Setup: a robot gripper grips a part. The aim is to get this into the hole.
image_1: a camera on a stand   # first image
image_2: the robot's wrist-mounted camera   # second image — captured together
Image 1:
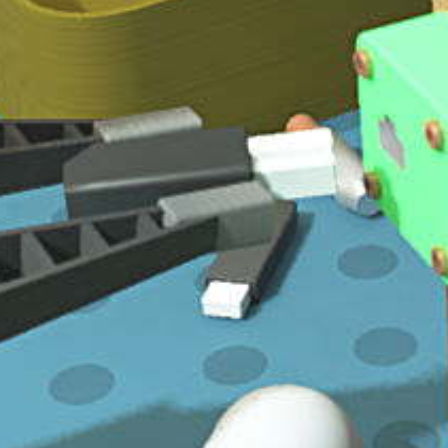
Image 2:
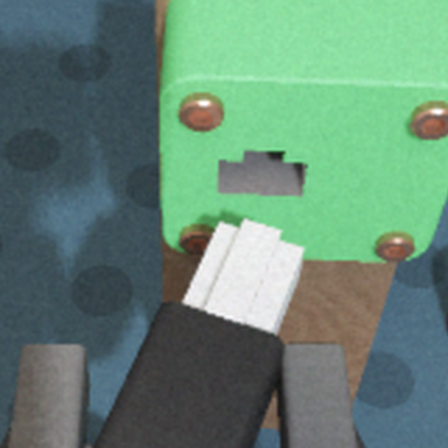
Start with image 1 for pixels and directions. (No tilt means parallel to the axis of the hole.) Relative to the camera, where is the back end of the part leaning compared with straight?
Away from the camera

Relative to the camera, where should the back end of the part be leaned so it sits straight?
Toward the camera

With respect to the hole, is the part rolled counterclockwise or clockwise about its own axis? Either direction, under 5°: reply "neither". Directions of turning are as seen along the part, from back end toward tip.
neither

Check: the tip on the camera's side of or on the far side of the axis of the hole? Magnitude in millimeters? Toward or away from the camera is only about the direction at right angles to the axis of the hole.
far side, 0.1 mm

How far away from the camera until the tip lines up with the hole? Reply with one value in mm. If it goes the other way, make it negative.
-0.1

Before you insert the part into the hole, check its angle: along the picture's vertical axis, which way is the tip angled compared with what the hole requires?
Down

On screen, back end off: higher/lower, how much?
Higher, 10°

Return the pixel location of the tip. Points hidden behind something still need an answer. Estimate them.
(333, 161)

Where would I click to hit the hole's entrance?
(391, 144)

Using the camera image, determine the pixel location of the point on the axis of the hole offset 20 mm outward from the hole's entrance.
(293, 173)

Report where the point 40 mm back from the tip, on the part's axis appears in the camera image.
(116, 186)

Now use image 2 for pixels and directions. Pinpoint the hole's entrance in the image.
(261, 178)

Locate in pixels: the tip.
(260, 248)

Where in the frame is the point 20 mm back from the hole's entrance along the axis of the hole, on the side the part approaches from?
(261, 298)

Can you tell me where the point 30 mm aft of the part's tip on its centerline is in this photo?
(178, 441)

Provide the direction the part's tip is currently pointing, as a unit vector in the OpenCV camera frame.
[0.35, -0.79, 0.50]

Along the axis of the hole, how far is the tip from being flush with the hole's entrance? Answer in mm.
12.0 mm

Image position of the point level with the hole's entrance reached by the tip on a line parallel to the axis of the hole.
(260, 179)

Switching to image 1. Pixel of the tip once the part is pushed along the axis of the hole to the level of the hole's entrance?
(391, 144)
